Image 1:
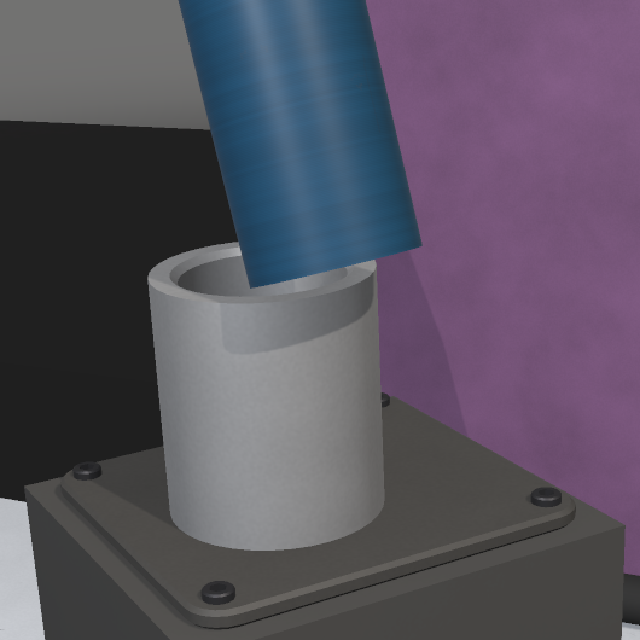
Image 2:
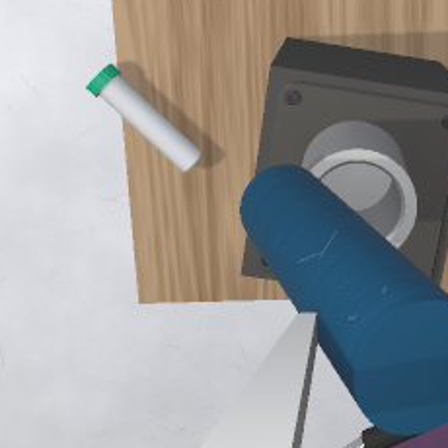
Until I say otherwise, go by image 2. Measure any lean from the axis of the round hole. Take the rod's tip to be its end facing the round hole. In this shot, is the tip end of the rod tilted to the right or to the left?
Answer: It's tilted to the left.
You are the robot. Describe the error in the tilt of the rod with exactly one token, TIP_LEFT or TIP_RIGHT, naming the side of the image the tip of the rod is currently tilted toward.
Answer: TIP_LEFT
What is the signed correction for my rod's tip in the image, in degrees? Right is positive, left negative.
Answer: 18.2°
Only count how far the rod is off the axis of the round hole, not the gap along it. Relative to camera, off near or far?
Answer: Near
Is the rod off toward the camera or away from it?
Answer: toward
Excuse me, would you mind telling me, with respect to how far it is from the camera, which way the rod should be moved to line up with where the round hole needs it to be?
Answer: Farther from the camera
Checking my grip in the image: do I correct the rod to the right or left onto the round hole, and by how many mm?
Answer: Right, 22.8 mm
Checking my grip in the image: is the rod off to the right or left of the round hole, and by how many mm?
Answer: Left, 22.8 mm
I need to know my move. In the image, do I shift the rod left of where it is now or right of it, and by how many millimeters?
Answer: Right of it, 22.8 mm
